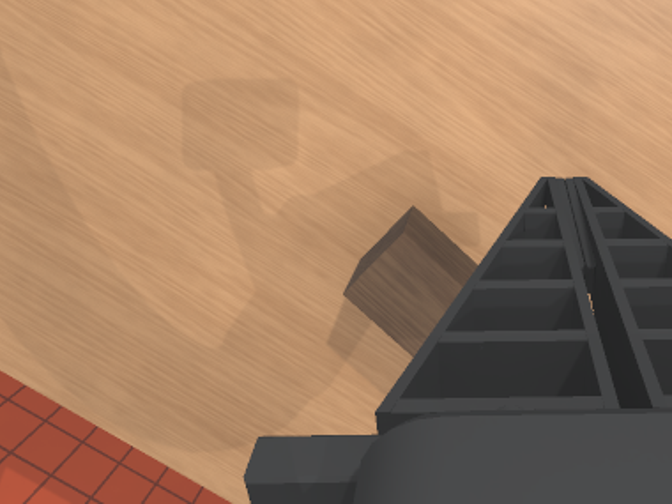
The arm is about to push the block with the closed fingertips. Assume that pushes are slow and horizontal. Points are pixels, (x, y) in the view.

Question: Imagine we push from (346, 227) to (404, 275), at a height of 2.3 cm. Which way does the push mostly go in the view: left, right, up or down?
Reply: right

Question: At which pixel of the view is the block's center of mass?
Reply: (428, 290)

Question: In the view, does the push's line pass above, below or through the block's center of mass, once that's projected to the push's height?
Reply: Through it

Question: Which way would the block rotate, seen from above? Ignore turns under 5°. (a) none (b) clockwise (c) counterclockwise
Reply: a
